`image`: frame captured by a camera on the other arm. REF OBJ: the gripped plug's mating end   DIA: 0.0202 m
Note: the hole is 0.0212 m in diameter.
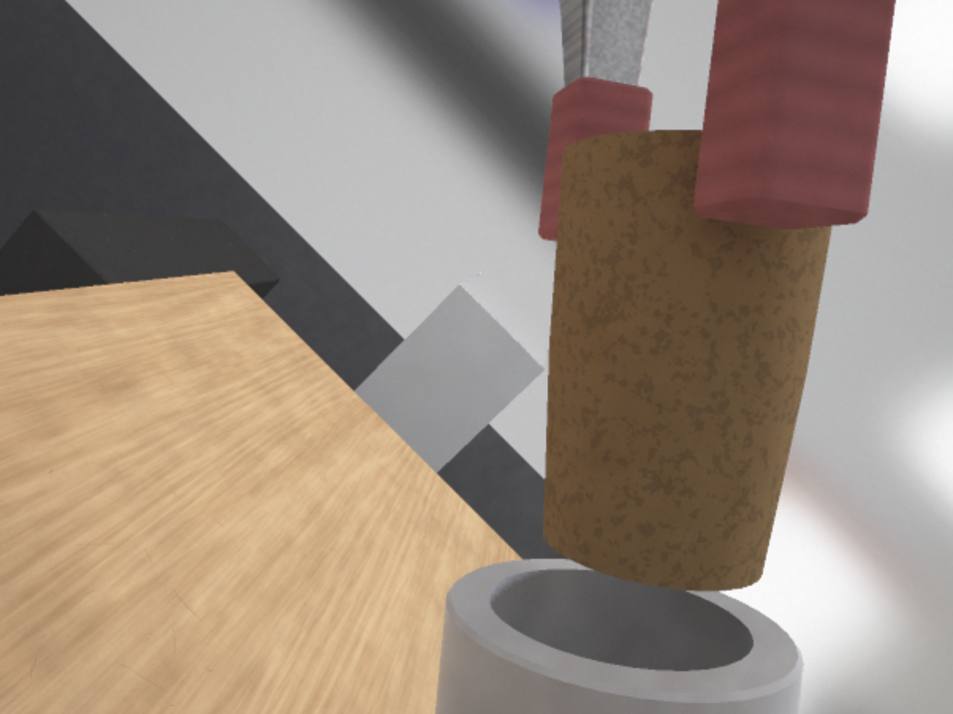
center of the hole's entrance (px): [616, 611]
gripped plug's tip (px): [649, 548]
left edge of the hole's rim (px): [491, 588]
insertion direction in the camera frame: [-0.09, 1.00, 0.00]
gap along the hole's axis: 5 mm
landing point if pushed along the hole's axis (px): [643, 610]
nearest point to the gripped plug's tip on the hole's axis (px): [622, 548]
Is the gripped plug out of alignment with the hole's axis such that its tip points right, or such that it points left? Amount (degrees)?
1° left
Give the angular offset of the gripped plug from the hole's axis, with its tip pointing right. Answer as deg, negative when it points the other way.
-1
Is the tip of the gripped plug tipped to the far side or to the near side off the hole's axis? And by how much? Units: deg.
2° to the far side
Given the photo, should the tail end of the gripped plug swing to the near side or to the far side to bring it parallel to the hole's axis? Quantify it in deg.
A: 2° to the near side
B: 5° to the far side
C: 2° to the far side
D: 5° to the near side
C
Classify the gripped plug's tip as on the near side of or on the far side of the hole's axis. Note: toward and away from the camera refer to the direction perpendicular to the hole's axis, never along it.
far side
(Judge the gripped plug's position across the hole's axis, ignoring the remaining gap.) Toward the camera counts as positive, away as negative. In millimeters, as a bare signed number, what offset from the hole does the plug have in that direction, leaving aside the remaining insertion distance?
-1
